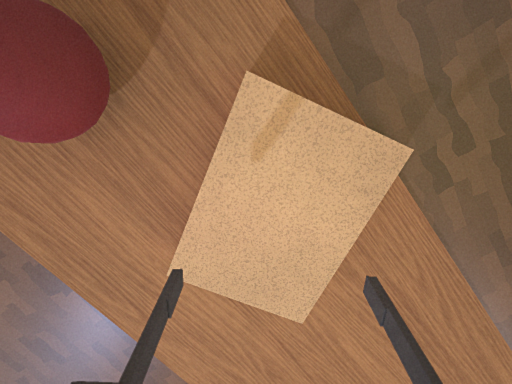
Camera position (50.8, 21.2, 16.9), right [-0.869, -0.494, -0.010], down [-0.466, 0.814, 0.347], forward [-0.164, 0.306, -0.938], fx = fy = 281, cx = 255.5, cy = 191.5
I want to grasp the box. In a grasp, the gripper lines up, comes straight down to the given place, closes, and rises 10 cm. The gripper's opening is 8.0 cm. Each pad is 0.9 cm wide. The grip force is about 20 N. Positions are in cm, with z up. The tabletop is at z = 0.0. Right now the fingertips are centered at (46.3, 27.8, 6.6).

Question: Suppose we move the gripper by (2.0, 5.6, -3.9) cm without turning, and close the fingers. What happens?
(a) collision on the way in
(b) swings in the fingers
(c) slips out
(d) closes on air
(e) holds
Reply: d

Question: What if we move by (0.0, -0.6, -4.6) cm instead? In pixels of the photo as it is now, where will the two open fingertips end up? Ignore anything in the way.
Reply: (207, 219) and (343, 224)

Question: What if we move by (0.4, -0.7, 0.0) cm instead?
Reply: (182, 261) and (367, 268)

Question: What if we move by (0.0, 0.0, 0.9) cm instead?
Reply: (177, 291) and (372, 298)

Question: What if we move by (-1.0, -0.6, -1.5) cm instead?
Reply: (215, 257) and (377, 264)

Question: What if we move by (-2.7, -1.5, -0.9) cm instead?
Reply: (254, 265) and (424, 272)

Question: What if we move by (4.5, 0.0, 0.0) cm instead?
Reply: (84, 231) and (276, 238)

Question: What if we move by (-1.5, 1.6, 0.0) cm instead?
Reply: (198, 314) and (368, 321)

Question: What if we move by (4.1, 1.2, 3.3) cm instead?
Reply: (25, 317) and (275, 326)
